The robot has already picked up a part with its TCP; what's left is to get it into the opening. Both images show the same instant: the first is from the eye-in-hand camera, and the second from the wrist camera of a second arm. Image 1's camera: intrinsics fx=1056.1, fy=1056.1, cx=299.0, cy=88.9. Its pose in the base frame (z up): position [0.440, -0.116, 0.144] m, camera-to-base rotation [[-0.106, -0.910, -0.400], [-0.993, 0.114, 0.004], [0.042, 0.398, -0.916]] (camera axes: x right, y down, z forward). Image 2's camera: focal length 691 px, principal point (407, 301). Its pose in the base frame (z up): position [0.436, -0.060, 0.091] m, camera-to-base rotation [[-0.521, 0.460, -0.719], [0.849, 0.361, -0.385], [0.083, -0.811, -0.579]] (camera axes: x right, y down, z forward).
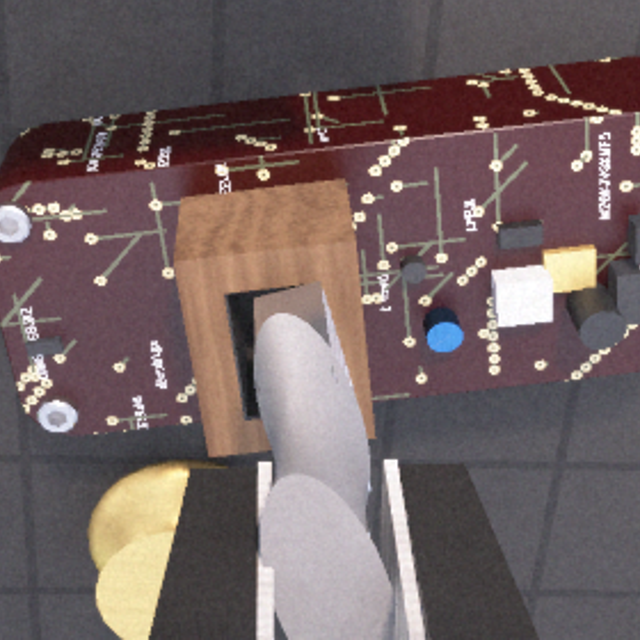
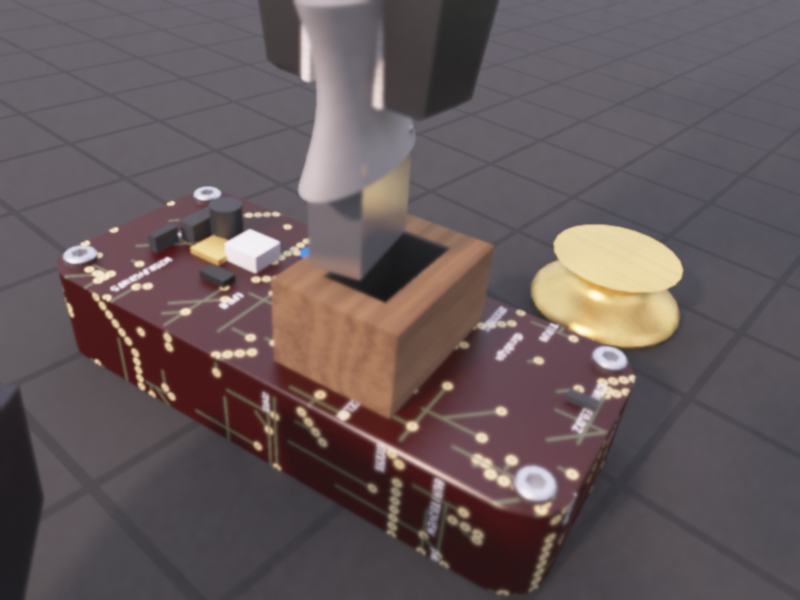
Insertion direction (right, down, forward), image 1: [-0.04, -0.40, 0.92]
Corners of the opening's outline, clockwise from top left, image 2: (325, 276), (393, 227), (448, 248), (385, 301)
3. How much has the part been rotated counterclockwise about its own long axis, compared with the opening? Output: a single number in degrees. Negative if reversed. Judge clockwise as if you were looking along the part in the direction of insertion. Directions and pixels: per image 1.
9
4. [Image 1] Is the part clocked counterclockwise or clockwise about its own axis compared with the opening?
Counterclockwise
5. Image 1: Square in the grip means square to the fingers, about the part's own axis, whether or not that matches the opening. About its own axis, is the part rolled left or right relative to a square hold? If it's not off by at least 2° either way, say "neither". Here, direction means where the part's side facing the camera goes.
Left
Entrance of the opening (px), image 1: (279, 354)
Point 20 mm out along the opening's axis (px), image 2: (398, 148)
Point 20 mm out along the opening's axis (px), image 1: (283, 462)
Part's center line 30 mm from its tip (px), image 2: (365, 59)
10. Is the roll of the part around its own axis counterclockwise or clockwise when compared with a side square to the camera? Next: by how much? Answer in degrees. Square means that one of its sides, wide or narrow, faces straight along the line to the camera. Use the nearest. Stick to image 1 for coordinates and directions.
Counterclockwise, 10°
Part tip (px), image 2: (359, 248)
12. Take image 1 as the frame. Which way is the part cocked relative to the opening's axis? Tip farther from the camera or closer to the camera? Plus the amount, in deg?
0°
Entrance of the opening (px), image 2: (389, 261)
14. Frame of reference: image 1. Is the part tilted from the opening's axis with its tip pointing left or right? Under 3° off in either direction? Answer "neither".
neither
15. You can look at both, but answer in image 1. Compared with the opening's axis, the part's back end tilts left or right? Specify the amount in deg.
Right, 1°
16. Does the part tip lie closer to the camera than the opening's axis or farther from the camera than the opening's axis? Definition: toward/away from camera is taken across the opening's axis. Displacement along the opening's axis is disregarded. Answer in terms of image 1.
Closer
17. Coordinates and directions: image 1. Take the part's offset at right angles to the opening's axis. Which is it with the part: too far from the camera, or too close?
Too close to the camera, 3.9 mm.
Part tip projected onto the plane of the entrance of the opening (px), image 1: (303, 328)
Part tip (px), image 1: (304, 341)
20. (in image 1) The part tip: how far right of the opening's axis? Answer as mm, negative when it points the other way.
3.5
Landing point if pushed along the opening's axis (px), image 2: (358, 263)
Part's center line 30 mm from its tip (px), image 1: (324, 520)
